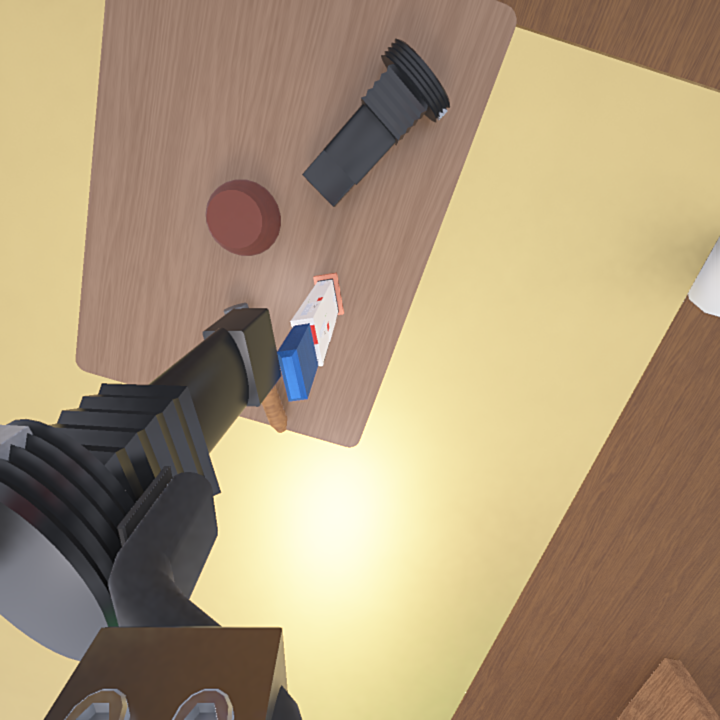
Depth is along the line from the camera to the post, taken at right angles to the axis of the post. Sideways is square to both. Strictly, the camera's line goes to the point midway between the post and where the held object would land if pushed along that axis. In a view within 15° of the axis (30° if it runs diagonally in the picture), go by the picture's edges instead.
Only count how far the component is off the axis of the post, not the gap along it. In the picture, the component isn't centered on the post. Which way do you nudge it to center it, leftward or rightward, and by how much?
Rightward, 14.9 mm
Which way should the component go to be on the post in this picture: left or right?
right
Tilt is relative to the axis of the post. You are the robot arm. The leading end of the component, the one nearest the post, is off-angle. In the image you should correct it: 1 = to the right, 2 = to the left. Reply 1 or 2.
2
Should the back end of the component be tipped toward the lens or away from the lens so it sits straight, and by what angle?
Toward the lens, 11°
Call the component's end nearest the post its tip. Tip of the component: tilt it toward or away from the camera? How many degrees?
Away, 11°
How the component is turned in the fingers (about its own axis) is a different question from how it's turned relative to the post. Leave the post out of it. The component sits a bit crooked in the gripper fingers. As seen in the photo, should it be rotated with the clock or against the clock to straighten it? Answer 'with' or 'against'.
with
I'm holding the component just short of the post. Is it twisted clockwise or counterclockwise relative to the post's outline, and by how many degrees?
Clockwise, 5 degrees.
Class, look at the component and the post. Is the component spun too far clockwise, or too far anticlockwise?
clockwise
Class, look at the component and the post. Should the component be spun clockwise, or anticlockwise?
anticlockwise
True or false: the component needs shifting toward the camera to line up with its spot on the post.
False
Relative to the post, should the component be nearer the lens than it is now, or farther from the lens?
Farther
